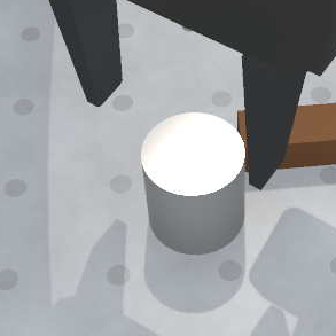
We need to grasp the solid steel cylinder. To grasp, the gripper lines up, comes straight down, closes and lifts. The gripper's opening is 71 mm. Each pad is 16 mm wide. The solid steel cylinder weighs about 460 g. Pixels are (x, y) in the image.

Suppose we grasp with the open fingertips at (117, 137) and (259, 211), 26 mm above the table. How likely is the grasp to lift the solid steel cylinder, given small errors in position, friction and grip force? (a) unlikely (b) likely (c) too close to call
b
